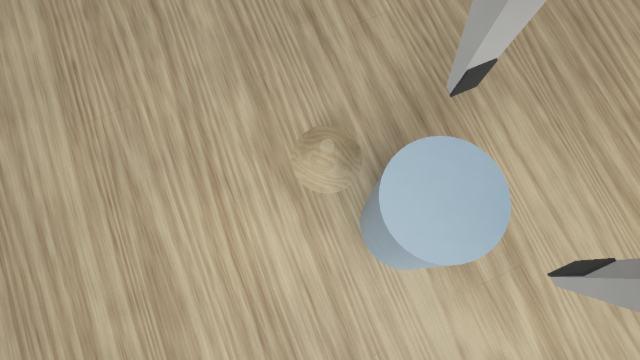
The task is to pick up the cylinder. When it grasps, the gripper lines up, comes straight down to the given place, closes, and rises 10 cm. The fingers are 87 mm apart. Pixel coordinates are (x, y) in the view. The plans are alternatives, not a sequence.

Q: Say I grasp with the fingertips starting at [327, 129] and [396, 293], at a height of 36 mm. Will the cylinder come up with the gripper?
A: No

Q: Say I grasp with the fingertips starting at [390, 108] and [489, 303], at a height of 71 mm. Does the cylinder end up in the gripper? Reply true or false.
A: true

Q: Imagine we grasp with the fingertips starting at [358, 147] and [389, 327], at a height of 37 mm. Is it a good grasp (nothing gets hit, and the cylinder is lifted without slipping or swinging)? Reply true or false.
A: false

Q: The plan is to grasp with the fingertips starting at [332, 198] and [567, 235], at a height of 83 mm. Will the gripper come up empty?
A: Yes.

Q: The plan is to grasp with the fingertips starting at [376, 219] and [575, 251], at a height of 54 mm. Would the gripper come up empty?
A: Yes.

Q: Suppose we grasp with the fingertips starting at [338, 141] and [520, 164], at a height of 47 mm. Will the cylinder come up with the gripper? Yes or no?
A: No

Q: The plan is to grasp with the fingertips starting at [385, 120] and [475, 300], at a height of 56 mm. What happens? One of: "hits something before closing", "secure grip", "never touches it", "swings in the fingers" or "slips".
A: secure grip

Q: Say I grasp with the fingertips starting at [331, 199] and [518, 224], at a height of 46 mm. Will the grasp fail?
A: No

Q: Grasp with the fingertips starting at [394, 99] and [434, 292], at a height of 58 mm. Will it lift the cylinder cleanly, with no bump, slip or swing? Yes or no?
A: Yes

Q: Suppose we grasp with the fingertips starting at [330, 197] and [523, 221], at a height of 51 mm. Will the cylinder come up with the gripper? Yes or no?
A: Yes

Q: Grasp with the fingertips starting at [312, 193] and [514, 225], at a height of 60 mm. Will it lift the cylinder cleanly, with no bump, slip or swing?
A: Yes.
